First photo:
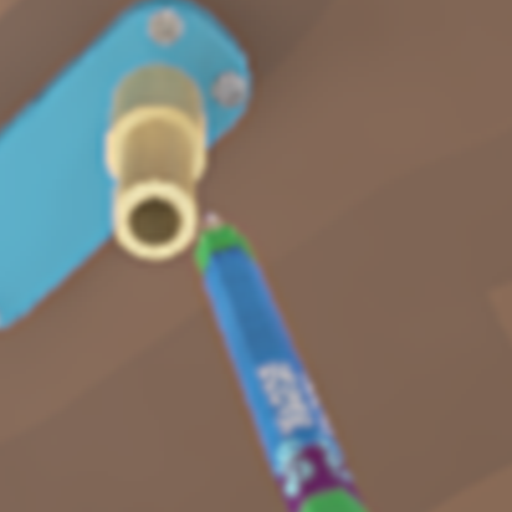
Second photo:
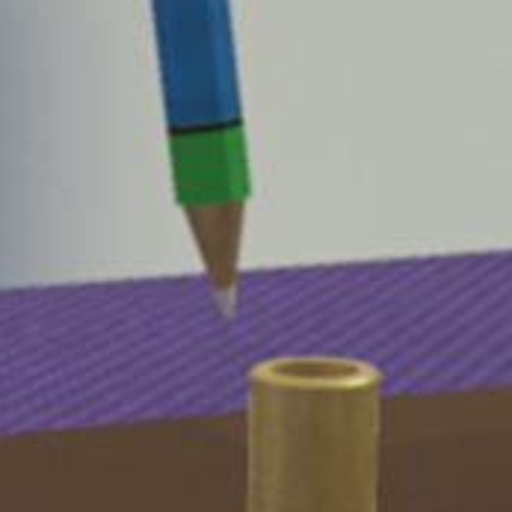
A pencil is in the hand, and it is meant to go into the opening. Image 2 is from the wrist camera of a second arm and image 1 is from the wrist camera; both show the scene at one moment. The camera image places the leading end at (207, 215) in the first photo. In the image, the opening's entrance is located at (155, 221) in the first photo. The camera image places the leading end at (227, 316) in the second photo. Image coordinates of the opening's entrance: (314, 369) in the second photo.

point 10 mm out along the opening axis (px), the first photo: (154, 250)
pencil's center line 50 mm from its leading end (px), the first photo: (279, 394)
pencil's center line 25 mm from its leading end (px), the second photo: (195, 44)
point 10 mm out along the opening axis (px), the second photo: (316, 263)
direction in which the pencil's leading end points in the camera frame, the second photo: [0.14, 0.97, 0.21]
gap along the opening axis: 5.2 mm
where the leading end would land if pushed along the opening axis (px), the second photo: (227, 371)
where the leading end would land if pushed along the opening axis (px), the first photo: (206, 200)
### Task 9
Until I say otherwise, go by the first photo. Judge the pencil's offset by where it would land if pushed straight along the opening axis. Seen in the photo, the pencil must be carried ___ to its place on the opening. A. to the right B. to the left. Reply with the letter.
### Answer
B
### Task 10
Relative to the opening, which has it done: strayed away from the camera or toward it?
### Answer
toward
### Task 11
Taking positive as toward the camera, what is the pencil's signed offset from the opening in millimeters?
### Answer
+3.2 mm
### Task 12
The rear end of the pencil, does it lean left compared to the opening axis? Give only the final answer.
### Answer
no
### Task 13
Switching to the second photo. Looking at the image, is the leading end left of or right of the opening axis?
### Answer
left
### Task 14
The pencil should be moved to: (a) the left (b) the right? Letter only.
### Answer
b
